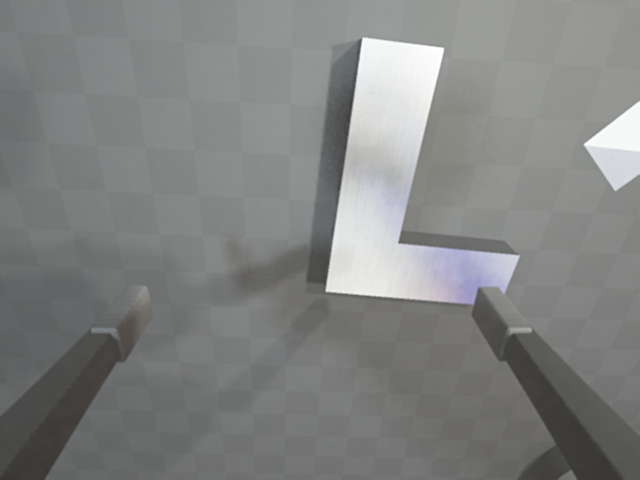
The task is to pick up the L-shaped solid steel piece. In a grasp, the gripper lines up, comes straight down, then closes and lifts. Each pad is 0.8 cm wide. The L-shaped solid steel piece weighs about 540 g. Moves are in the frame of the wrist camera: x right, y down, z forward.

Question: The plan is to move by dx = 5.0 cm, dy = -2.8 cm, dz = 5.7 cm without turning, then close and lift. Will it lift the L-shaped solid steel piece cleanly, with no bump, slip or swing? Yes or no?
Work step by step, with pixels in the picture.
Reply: Open fingertips: (320, 216) and (531, 217)
Their height above the table: 0.7 cm
Way in: clear.
The fingers overlap it by 0.8 cm from their tips.
Width at the pads: 2.8 cm
Once gripped, the pads press on it head-on.
Weight: about 540 g
Center of mass: (400, 214), 1.4 cm horizontally from the middle of where it's gripped
The pads can hold that.
Answer: Yes

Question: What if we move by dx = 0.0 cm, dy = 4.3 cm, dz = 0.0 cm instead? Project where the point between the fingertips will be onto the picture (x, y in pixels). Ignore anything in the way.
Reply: (313, 445)

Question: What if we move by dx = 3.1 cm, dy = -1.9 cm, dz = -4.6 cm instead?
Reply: (487, 237)
